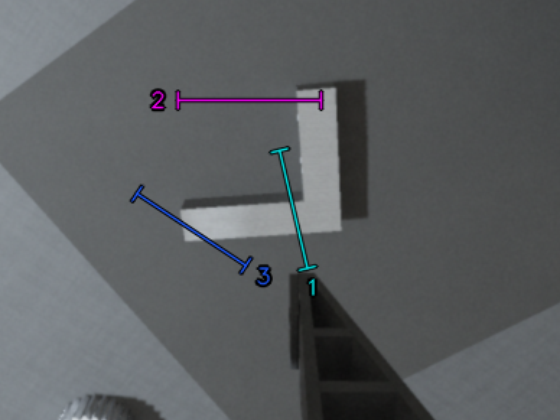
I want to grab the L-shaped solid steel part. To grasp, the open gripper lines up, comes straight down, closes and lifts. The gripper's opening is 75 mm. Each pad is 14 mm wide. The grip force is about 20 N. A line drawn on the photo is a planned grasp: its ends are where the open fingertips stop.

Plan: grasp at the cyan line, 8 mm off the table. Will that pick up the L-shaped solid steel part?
Yes
